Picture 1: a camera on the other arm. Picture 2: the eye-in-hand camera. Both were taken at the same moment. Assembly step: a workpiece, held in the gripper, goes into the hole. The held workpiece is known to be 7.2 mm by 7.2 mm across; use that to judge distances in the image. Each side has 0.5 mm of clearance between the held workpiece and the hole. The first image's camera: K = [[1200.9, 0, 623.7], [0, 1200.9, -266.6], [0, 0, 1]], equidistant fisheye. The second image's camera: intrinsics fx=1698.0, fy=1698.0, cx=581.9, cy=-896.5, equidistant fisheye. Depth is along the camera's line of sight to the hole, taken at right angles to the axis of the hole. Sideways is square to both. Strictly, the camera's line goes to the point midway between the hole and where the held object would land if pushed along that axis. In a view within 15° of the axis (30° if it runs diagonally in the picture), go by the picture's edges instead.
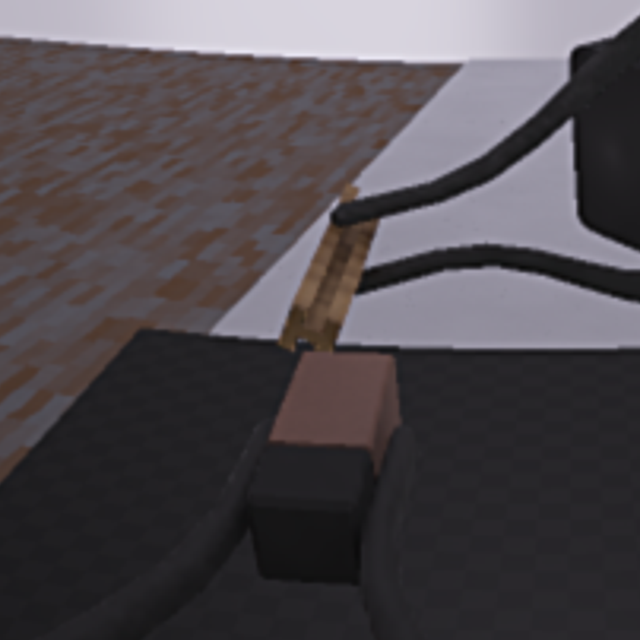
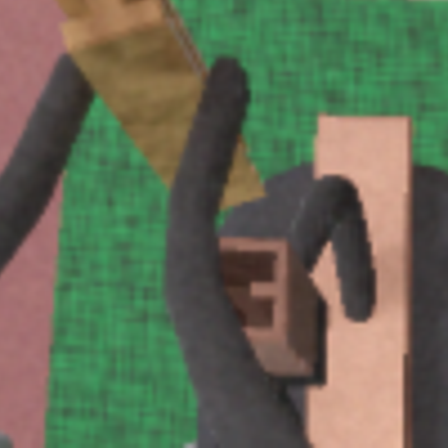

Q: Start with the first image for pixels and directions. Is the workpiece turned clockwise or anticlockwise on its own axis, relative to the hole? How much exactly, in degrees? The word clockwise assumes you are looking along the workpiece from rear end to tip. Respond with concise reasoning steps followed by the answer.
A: Across its tip, its midline runs from [283, 325] to [335, 345]
Matched to the hole, that would run from [282, 334] to [336, 336]
So it's rolled about 23° anticlockwise
=> Anticlockwise, 23°
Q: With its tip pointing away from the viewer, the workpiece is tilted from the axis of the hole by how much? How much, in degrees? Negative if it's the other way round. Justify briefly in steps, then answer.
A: Tip at [309, 335]
30 mm back along its center line: [345, 245]
If it were straight, that would be at [345, 245]
The difference has a component of 0.0 px away from the viewer
At about 5.69 px/mm, that's 0.0 / 5.69 = 0.0 mm
Its rear end leans asin(0.0 / 30) = 0° that way
=> 0
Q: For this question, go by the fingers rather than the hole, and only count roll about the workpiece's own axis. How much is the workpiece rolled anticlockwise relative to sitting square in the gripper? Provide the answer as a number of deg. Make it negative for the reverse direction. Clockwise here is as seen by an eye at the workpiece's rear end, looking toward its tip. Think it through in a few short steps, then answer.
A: Across its tip, its midline runs from [283, 325] to [335, 345]
Square in the fingers, that would run from [282, 334] to [336, 336]
So it's rolled about 23° anticlockwise
=> 23
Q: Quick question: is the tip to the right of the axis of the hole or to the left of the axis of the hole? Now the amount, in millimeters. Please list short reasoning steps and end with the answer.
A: Tip at [309, 335], hole at [352, 390]
Gap along the axis ≈ 14.9 mm
Pushed straight in, it lands at [286, 391]
Its miss has a component of 61.3 px to the left
Scale that way ≈ 8.51 px/mm
Offset = 61.3 / 8.51 = 7.2 mm
=> Left, 7.2 mm
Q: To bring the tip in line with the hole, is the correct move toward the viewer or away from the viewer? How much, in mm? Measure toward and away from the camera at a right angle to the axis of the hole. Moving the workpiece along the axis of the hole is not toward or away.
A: Toward, 3.5 mm
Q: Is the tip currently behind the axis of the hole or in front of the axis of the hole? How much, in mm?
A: Behind, 3.5 mm
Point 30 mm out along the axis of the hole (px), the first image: [384, 284]
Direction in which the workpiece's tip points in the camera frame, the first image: [0.06, -0.01, -1.00]
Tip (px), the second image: [216, 173]
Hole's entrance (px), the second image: [232, 287]
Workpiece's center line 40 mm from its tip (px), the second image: [120, 21]
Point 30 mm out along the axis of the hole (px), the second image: [170, 212]
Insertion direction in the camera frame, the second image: [-0.01, 0.79, 0.62]
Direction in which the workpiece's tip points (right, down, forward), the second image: [-0.01, 0.79, 0.62]
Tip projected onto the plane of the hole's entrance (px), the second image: [243, 213]
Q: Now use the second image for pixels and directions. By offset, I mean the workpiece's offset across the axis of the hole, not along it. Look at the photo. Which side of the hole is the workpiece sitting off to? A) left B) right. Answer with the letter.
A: B
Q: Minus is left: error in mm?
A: 5.4 mm
